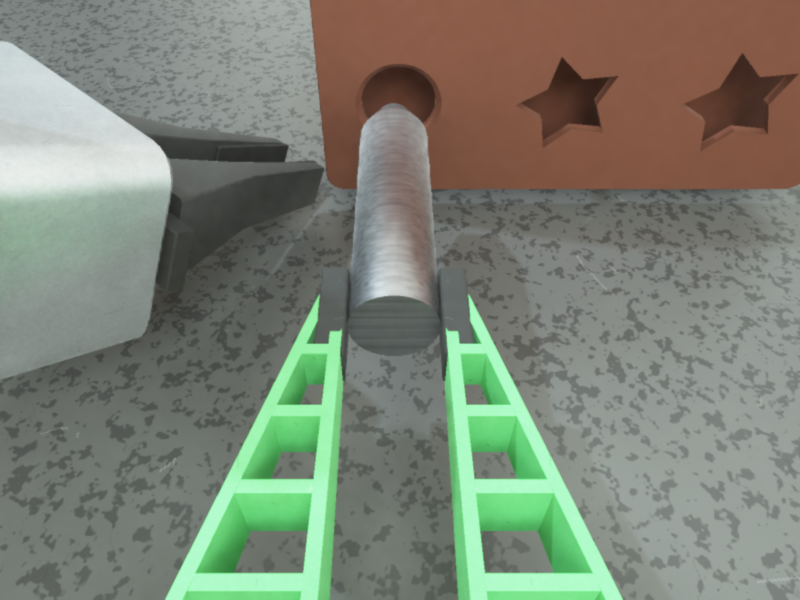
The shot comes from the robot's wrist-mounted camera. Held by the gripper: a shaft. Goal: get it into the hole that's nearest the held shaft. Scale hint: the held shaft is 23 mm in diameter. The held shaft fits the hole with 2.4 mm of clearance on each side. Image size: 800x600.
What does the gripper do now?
Move the shaft 1.8 mm right. Then guide it straight in.
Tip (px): (393, 118)
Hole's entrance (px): (398, 105)
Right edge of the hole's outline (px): (436, 105)
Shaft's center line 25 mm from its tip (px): (393, 158)
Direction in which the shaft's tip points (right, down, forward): [0.00, -0.73, 0.69]
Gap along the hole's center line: 10.3 mm
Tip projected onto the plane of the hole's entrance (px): (393, 104)
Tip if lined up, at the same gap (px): (398, 119)
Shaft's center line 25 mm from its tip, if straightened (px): (393, 158)
